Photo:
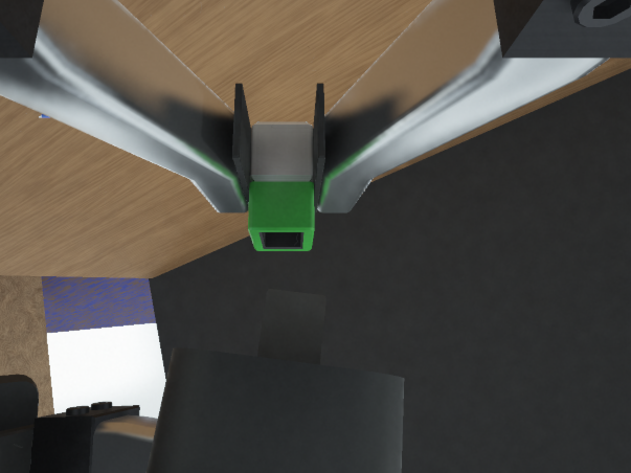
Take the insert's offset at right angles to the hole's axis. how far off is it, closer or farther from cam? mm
closer, 27.5 mm
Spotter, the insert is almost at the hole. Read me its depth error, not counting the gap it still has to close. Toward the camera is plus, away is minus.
+27.5 mm
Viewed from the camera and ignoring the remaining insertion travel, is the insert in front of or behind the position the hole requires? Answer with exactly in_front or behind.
in_front
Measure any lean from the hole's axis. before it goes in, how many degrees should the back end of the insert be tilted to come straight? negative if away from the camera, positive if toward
-3°
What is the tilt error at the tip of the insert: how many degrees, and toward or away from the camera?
3° away from the camera
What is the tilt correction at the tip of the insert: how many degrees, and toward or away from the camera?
3° toward the camera
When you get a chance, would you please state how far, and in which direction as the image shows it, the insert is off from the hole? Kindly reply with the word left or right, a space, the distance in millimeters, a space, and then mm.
right 2.4 mm
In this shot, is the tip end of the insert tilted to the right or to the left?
It's tilted to the right.
